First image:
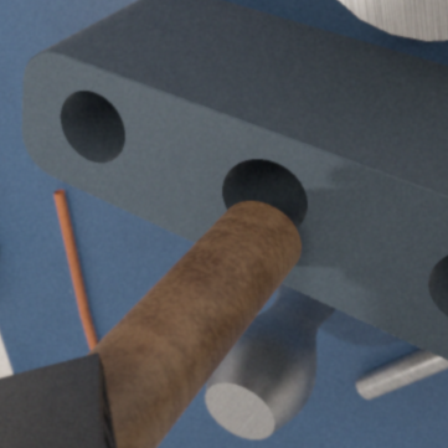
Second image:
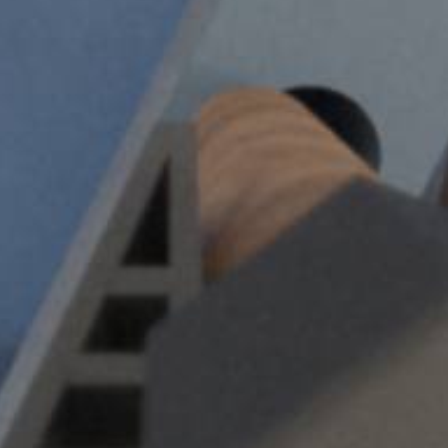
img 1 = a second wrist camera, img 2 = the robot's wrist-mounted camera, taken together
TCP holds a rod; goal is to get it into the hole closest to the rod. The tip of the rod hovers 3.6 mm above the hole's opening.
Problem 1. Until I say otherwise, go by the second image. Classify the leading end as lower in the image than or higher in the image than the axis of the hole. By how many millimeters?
Higher, 0.6 mm
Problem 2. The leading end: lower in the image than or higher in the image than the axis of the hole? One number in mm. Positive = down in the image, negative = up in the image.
-0.6
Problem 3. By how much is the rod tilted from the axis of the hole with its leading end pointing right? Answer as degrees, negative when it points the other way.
-0.1
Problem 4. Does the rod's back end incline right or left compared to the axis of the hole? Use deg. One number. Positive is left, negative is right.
-0.1
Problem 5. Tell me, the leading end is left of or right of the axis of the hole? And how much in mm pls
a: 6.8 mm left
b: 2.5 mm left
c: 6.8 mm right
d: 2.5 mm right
a
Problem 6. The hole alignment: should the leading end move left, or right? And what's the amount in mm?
Right, 6.8 mm
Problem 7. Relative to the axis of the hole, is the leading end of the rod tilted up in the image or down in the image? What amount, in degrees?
Down, 2.9°
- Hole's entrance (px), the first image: [263, 198]
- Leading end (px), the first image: [259, 238]
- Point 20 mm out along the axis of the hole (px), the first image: [219, 252]
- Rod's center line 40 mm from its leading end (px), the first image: [148, 367]
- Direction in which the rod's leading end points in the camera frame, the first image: [0.61, -0.51, 0.61]
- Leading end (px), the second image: [252, 158]
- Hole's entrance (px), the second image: [308, 157]
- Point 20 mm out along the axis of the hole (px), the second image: [333, 197]
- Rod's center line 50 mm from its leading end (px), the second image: [305, 265]
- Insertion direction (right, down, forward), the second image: [0.00, -0.08, 1.00]
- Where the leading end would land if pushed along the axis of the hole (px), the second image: [250, 152]
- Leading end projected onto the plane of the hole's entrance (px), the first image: [266, 229]
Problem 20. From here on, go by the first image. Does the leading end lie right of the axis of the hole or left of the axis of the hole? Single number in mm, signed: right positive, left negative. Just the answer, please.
4.1
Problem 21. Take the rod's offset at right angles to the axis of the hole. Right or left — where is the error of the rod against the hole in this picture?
Right
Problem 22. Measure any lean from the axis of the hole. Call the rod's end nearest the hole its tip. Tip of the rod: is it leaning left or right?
Right.
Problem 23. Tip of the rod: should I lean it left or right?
Left.
